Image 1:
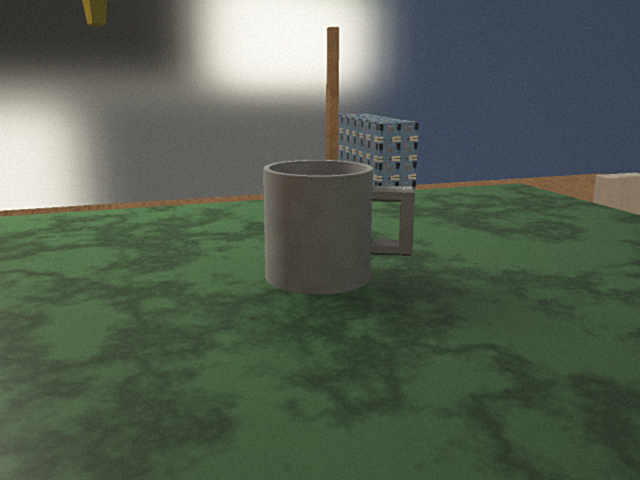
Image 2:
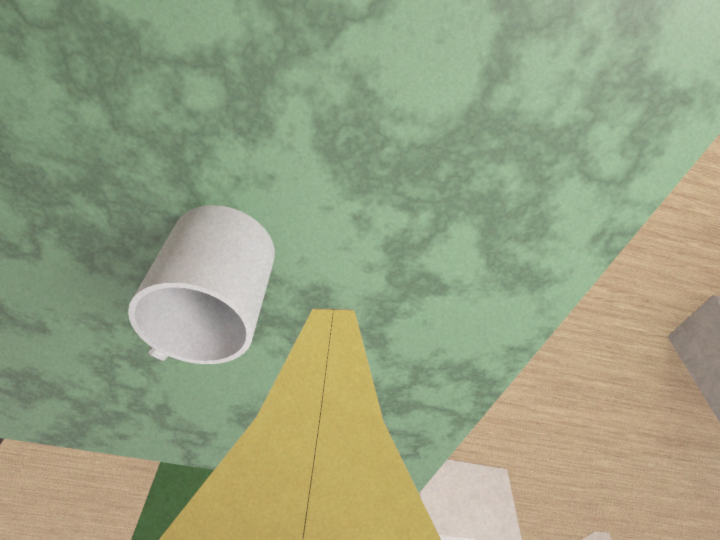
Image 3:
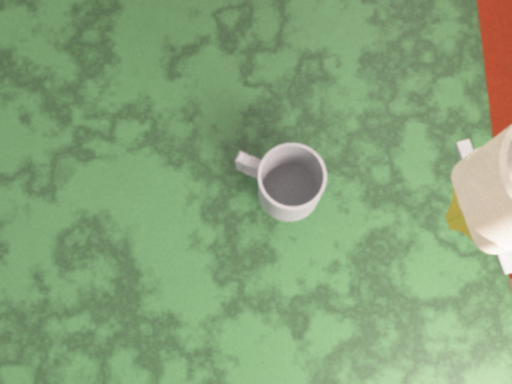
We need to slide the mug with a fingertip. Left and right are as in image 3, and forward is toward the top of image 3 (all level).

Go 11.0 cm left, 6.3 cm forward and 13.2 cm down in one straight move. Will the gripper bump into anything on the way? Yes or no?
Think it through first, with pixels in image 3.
Path of the gripper's tip: [451, 221] to [308, 185]
Height above the table: 16.4 cm to 3.2 cm
After 14.8 cm, a finger hits the mug at [326, 180].
Answer: Yes
